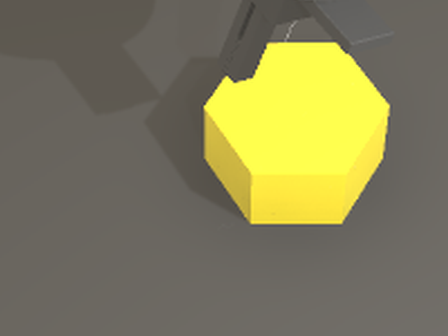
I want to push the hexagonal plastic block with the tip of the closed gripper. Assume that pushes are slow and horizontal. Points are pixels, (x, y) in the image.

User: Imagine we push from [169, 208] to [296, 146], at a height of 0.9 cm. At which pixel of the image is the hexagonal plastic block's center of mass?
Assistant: [295, 133]

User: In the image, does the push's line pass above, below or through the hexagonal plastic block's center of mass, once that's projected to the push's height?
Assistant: Through it

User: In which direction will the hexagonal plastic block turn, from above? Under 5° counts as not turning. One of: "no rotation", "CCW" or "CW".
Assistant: no rotation
